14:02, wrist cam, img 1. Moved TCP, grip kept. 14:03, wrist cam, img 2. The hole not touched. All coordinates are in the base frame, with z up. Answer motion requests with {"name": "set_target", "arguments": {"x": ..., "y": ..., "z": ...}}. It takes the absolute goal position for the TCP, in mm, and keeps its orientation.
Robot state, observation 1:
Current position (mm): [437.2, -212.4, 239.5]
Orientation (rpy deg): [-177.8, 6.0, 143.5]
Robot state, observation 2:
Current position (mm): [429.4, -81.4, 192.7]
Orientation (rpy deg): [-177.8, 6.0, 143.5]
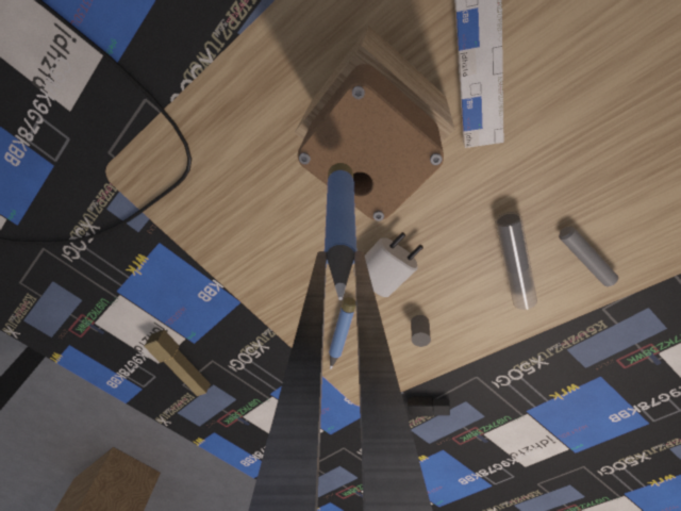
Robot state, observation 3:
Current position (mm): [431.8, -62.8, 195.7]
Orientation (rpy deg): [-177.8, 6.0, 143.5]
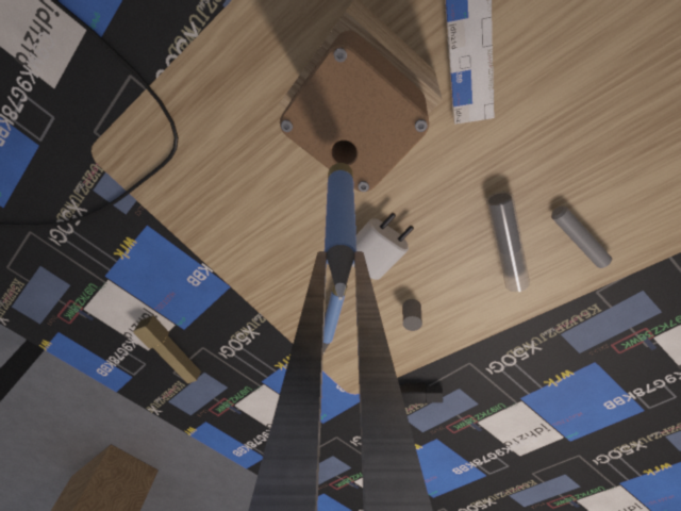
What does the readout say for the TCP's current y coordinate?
-62.8 mm

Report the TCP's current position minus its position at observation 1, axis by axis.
[-5.4, 149.6, -43.8]

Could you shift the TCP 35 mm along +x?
{"name": "set_target", "arguments": {"x": 466.8, "y": -62.8, "z": 195.7}}
